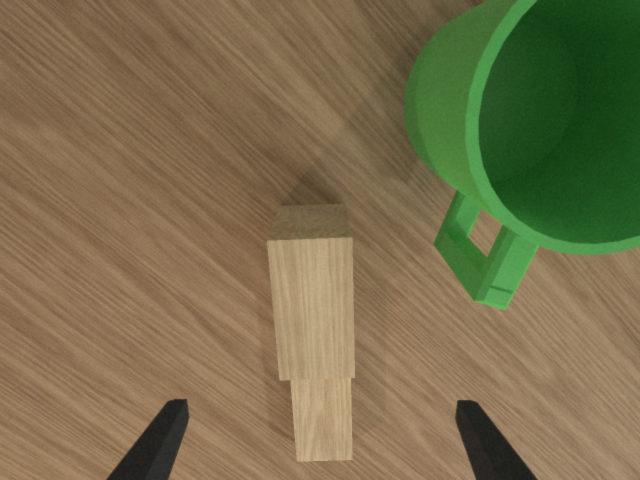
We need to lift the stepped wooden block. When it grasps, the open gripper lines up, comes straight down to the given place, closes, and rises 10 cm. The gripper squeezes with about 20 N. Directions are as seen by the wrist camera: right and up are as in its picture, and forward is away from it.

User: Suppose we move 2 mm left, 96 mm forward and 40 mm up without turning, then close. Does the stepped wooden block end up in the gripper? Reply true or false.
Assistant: true

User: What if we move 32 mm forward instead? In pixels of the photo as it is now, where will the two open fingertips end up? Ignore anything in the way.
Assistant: (217, 370) and (425, 371)

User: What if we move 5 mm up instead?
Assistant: (187, 389) and (455, 389)
